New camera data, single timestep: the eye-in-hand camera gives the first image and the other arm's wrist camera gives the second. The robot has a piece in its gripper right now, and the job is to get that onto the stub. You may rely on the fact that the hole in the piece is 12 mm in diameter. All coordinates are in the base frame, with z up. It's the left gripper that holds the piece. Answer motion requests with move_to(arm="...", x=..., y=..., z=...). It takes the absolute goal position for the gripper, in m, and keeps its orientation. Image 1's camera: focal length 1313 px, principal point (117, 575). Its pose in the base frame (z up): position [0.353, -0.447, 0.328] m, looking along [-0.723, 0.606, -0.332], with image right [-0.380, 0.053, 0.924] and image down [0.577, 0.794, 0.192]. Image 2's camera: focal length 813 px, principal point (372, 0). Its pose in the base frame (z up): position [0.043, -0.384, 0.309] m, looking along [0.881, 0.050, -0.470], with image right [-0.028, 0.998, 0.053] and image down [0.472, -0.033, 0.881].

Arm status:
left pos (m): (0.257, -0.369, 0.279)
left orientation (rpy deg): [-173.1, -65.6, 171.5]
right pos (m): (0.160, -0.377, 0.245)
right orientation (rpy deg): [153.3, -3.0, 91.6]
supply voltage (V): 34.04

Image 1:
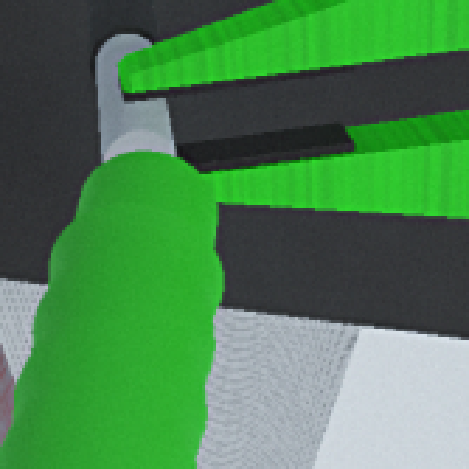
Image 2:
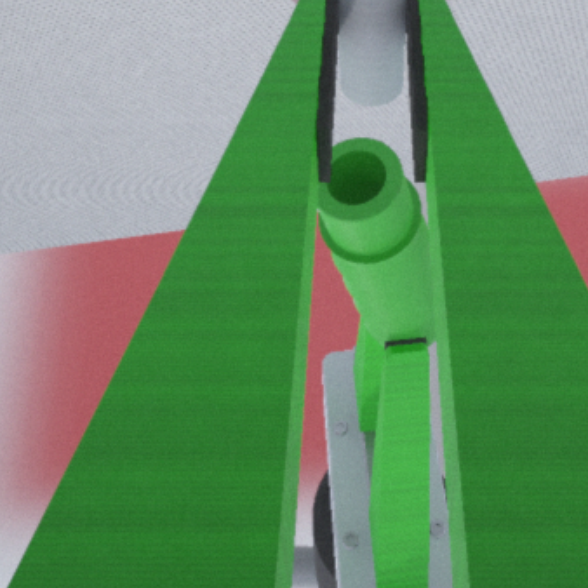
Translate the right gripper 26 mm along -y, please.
move_to(arm="right", x=0.160, y=-0.403, z=0.245)
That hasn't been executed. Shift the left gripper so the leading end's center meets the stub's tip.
move_to(arm="left", x=0.235, y=-0.366, z=0.269)
